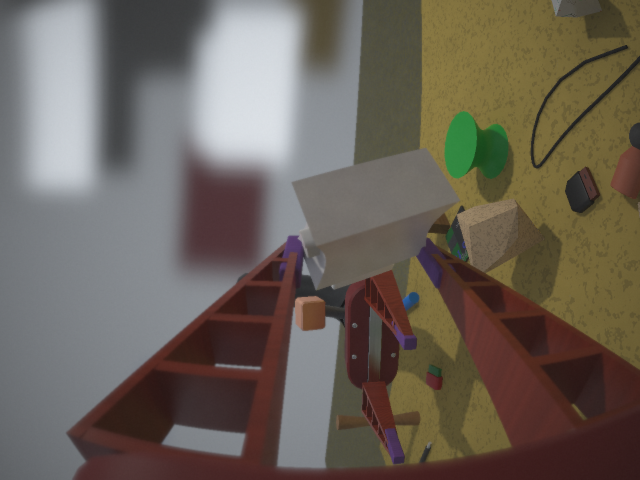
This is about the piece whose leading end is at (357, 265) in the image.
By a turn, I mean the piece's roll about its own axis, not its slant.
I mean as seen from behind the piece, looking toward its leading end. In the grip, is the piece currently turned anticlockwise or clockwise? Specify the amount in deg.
anticlockwise, 20°
